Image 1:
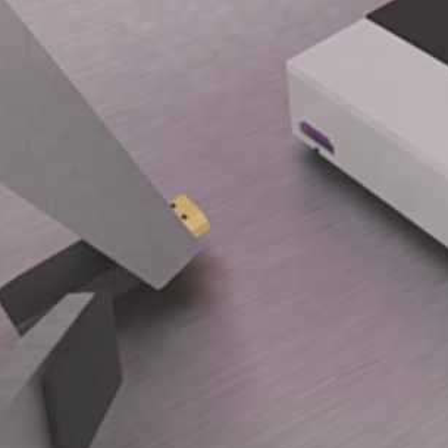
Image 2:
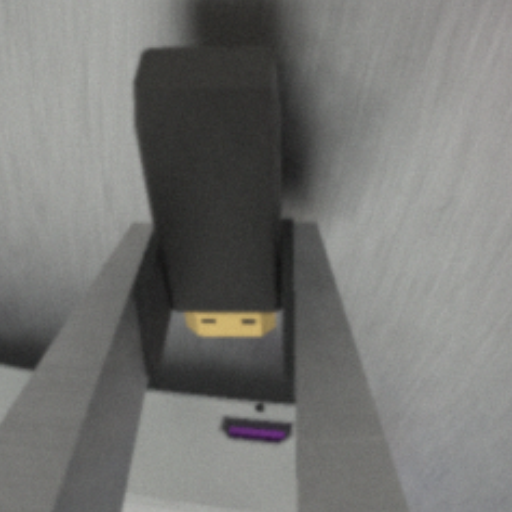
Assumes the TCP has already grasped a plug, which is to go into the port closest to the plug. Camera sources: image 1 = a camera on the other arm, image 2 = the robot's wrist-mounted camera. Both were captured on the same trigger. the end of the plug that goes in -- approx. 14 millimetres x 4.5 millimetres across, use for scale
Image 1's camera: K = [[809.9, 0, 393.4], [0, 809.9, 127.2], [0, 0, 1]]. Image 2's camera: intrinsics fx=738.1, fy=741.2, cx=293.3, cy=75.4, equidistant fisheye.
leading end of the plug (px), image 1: [195, 208]
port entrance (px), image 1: [316, 136]
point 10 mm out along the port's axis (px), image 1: [289, 153]
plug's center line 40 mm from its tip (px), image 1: [49, 296]
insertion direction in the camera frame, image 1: [0.70, -0.47, 0.54]
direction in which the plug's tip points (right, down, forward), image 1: [0.75, -0.47, 0.46]
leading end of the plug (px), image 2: [231, 325]
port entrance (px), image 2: [256, 430]
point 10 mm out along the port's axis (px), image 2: [249, 409]
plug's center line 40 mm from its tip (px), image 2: [210, 131]
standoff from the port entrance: 41 mm
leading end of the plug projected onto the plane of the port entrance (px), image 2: [262, 431]
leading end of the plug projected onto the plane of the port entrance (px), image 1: [313, 134]
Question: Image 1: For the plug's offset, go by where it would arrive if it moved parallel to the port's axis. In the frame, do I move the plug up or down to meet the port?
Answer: down
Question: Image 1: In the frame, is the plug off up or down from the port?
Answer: up
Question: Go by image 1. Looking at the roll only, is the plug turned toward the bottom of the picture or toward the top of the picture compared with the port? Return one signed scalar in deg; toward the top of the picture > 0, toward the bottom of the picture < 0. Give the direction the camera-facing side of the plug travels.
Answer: 8
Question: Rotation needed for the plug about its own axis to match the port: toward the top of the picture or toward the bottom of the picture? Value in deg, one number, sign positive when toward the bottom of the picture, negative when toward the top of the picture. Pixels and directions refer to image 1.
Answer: 8
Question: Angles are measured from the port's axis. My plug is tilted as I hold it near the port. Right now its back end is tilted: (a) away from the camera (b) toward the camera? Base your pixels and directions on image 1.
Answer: a
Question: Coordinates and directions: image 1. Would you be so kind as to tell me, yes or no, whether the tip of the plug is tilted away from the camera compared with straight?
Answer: No
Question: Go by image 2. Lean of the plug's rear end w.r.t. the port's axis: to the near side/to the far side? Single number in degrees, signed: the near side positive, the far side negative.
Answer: -1
